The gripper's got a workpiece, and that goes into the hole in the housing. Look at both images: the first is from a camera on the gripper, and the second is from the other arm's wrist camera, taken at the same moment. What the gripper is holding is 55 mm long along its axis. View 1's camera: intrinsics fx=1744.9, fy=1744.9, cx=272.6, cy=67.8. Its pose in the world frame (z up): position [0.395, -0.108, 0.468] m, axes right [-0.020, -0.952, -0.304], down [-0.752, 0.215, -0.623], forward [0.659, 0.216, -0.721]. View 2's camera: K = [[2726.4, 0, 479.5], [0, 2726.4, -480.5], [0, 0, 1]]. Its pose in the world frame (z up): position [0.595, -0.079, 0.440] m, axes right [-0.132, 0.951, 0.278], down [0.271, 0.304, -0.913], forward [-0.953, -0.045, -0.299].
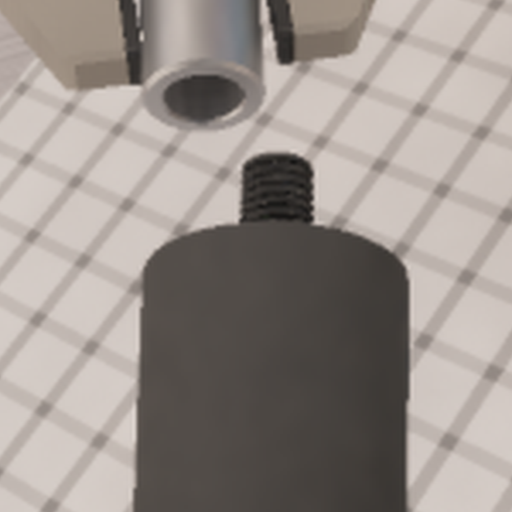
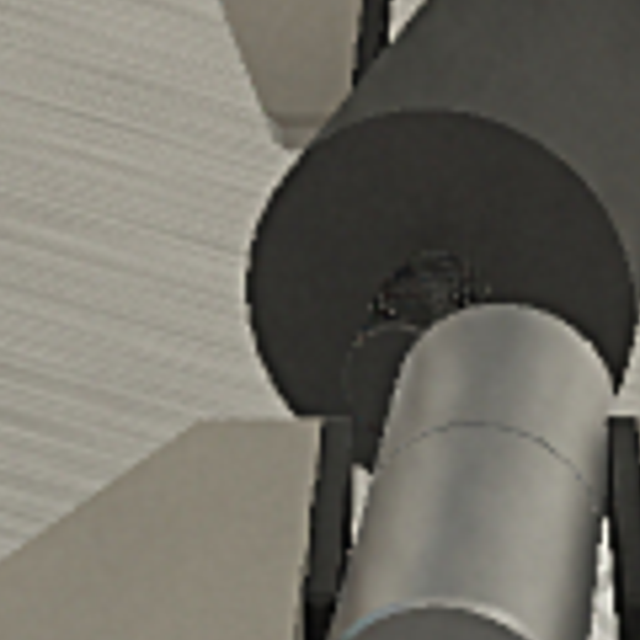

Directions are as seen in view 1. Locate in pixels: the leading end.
(277, 167)
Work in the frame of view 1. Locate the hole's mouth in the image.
(203, 99)
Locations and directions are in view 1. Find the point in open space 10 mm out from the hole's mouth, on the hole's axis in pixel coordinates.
(206, 204)
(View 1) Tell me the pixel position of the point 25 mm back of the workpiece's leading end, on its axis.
(271, 469)
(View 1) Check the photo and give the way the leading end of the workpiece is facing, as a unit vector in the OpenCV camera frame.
[0.02, -0.85, 0.53]
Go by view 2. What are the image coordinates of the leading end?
(399, 382)
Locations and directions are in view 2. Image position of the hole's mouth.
(506, 402)
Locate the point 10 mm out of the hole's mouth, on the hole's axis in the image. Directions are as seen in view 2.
(525, 301)
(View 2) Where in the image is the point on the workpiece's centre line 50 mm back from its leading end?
(552, 65)
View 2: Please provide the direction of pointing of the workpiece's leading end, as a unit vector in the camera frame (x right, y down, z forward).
[-0.17, 0.11, -0.98]
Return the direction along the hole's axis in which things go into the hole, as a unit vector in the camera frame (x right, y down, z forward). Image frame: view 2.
[-0.11, 0.18, -0.98]
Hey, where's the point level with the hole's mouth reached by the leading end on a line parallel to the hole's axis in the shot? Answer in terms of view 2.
(383, 440)
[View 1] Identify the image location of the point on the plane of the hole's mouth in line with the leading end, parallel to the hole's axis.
(274, 112)
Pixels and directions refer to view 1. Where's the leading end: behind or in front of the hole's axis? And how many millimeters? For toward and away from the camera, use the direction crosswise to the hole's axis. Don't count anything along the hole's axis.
behind, 2.3 mm
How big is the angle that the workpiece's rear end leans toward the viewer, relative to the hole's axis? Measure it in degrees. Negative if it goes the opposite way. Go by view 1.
-4
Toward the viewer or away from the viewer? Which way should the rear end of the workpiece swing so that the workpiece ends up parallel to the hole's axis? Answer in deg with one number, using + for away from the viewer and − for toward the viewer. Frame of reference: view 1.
-4
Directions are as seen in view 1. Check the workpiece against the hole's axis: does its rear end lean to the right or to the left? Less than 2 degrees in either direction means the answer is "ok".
left
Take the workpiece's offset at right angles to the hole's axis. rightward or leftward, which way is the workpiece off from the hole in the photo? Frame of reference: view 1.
rightward
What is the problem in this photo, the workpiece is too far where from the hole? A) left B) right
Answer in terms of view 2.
A
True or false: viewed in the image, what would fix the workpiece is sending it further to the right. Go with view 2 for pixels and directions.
True
